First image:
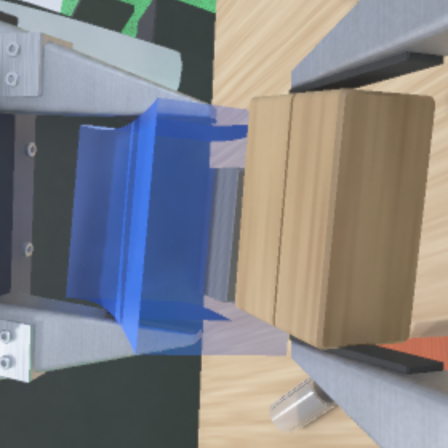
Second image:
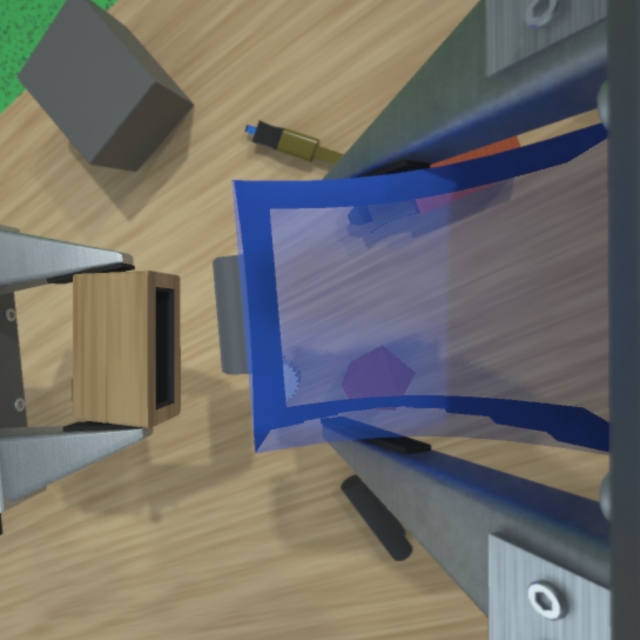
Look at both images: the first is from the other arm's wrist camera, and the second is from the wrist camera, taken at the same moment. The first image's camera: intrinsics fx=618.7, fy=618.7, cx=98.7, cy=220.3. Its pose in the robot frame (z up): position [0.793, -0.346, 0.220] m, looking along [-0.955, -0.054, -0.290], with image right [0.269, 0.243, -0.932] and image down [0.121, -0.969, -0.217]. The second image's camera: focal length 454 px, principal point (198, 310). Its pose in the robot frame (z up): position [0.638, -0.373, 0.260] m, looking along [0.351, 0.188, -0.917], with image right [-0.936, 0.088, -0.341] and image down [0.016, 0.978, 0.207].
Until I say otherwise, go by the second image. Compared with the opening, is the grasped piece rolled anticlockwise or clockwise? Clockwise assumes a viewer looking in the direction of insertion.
anticlockwise

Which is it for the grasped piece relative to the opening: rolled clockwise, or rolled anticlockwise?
anticlockwise
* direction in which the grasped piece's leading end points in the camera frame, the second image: [-0.93, 0.07, 0.35]
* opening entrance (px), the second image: (165, 347)
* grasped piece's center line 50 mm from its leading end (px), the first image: (162, 221)
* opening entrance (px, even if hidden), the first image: (284, 205)
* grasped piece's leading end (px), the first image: (249, 236)
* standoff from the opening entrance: 15.2 mm
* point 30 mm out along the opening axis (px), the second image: (274, 350)

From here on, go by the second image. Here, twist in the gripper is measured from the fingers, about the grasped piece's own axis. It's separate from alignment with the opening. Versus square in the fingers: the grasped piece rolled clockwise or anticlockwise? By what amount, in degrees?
anticlockwise, 3°
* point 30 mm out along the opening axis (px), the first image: (206, 191)
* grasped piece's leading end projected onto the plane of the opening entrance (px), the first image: (292, 249)
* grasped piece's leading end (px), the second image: (221, 315)
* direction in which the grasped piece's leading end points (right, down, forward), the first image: [0.28, 0.06, -0.96]
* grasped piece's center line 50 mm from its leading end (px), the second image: (436, 299)

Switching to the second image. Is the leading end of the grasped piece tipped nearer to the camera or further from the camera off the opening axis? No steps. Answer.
nearer

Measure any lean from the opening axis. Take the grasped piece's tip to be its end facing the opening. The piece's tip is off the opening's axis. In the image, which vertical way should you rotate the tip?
Up

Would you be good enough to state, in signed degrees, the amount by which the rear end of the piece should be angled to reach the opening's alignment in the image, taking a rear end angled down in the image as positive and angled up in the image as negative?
+4°
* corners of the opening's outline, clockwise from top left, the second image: (157, 291), (172, 292), (172, 399), (157, 405)
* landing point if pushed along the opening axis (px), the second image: (170, 315)

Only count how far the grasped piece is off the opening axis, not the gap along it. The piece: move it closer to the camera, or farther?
Closer

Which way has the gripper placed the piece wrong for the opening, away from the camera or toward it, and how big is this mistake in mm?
Away from the camera, 2.4 mm.
